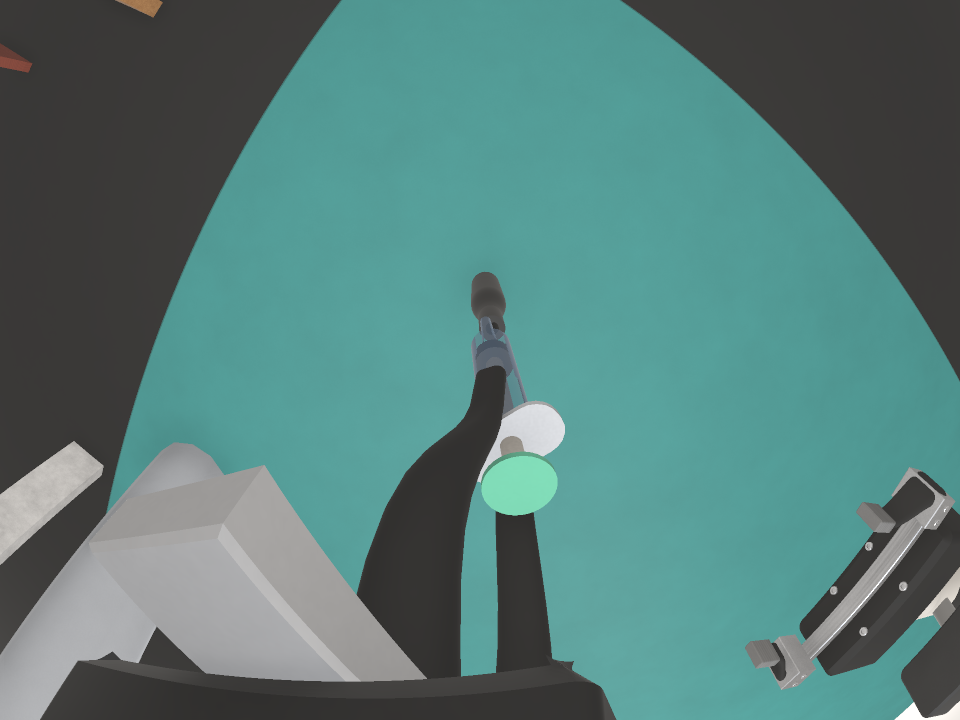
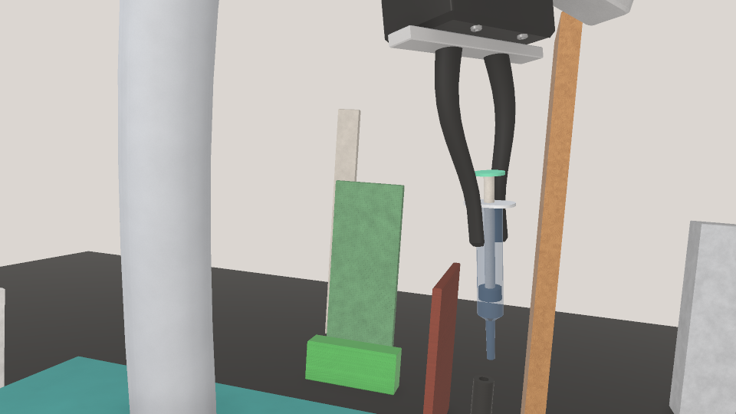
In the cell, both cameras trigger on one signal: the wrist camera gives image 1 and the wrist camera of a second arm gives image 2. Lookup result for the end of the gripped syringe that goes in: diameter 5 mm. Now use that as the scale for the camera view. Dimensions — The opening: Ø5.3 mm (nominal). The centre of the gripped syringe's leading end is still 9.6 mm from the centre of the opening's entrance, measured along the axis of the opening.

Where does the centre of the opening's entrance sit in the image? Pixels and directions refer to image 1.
(492, 328)

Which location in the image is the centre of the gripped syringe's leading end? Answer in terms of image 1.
(485, 321)

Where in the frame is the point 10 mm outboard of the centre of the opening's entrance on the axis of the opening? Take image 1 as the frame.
(493, 334)

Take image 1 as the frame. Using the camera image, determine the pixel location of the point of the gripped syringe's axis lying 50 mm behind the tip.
(498, 382)

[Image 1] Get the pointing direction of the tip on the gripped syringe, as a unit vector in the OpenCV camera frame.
[-0.06, -0.41, 0.91]

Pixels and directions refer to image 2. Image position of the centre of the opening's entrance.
(483, 379)

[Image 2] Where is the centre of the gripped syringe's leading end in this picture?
(490, 358)

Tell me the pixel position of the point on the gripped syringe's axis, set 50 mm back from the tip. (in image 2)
(489, 264)

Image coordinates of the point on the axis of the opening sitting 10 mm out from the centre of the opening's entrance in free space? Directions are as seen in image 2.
(485, 359)

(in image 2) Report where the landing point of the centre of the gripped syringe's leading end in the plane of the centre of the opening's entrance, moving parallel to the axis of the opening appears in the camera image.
(489, 376)

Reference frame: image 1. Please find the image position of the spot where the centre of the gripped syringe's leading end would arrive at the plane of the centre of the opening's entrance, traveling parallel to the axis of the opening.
(484, 316)

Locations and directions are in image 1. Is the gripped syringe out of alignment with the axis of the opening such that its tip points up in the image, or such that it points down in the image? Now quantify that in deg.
Up, 8 degrees

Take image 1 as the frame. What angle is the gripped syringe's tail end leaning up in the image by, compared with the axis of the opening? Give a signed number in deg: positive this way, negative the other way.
-8

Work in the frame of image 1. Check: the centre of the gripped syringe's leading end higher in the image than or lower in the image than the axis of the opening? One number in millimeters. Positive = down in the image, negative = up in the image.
-4.8

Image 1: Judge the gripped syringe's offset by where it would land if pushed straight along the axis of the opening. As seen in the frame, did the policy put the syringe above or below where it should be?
Above

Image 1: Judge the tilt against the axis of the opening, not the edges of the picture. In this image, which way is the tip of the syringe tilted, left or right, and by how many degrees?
Left, 3 degrees

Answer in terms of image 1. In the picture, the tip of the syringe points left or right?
left
